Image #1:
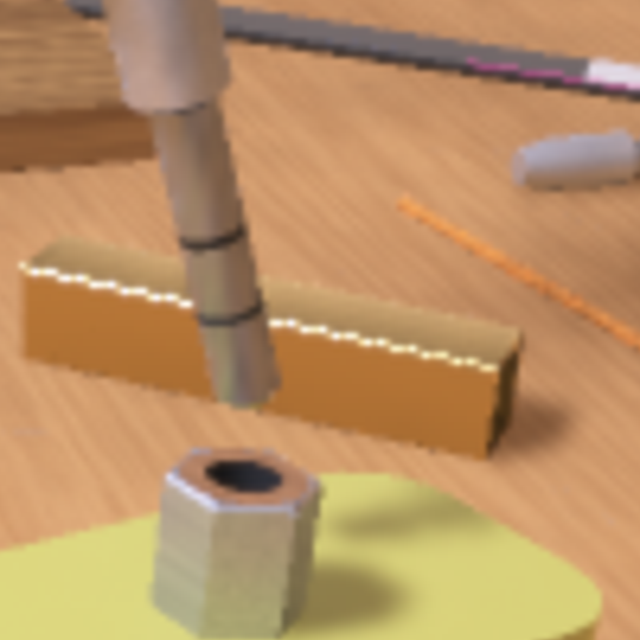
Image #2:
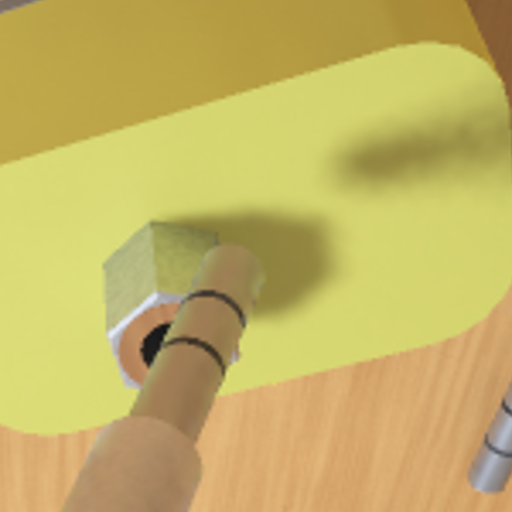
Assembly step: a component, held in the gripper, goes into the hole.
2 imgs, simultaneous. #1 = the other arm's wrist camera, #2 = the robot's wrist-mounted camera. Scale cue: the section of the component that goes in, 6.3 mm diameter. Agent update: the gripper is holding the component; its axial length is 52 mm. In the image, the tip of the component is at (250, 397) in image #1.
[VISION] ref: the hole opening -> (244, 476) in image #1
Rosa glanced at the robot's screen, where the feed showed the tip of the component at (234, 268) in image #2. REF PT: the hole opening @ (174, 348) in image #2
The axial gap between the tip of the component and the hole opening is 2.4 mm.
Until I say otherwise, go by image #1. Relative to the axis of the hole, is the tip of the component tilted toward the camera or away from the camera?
away
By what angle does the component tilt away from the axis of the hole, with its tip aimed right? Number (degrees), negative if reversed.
18.2
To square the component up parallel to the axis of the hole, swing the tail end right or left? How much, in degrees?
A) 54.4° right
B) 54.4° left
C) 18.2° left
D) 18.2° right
D
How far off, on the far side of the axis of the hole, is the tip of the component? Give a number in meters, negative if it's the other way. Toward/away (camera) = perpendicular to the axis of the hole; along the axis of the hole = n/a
0.013
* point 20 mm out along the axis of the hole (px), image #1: (272, 261)
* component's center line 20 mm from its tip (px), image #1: (204, 198)
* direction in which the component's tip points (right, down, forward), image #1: [0.19, 0.76, 0.62]
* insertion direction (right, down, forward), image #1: [-0.13, 0.83, 0.54]
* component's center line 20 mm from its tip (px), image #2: (179, 390)
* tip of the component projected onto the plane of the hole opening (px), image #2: (232, 253)
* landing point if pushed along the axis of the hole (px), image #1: (247, 421)
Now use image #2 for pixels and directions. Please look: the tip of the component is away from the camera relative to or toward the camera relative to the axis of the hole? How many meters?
toward, 0.010 m
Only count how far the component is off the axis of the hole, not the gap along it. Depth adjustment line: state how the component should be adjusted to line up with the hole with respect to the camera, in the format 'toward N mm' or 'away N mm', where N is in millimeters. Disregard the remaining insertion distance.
away 10 mm
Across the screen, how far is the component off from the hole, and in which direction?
7 mm to the right
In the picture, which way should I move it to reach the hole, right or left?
left
